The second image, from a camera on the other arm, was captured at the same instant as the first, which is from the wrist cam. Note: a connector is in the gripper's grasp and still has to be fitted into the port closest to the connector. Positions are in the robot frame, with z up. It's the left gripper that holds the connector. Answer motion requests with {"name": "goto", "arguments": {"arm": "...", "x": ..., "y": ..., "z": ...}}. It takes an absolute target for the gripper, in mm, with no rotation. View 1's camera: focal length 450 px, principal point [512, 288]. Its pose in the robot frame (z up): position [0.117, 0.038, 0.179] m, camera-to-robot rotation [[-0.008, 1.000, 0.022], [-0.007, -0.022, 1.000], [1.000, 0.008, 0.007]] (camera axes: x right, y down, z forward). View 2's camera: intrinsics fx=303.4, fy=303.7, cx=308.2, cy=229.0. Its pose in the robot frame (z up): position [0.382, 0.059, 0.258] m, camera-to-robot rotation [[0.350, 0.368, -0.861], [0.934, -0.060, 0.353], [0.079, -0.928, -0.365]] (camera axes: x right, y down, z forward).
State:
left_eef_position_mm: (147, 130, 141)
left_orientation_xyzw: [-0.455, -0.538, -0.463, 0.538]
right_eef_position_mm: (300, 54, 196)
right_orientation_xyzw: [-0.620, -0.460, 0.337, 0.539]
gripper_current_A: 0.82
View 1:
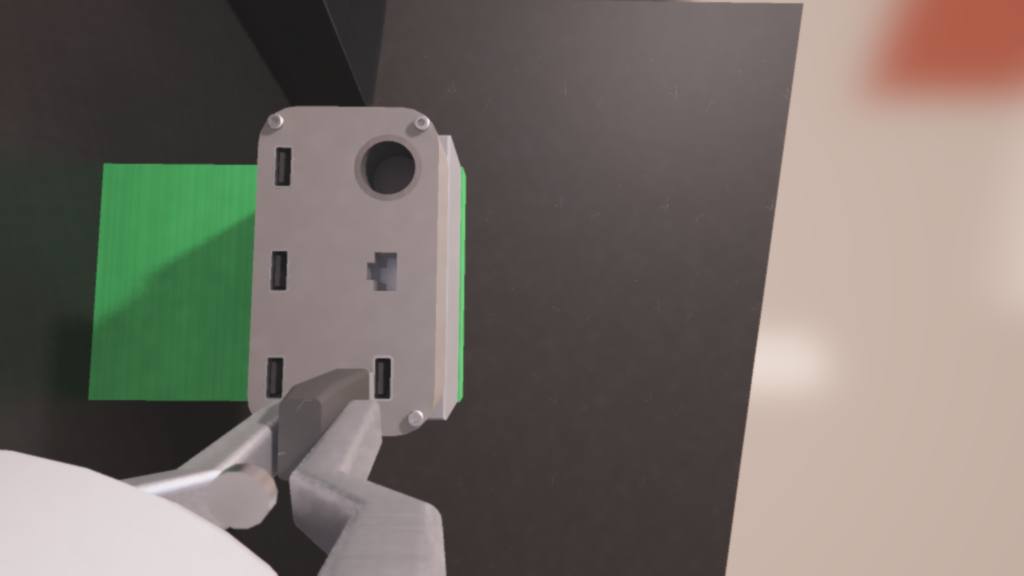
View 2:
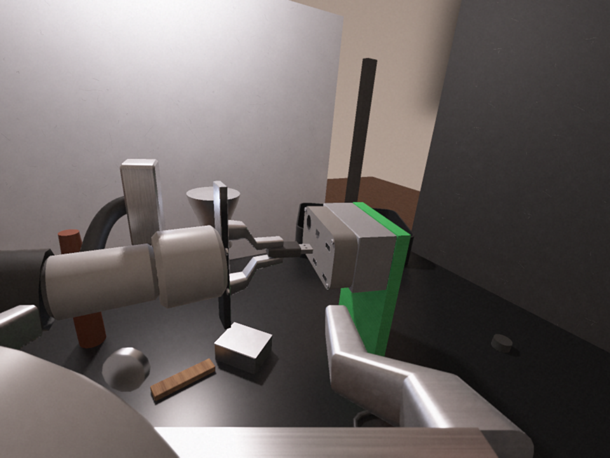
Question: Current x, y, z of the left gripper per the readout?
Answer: (147, 130, 141)
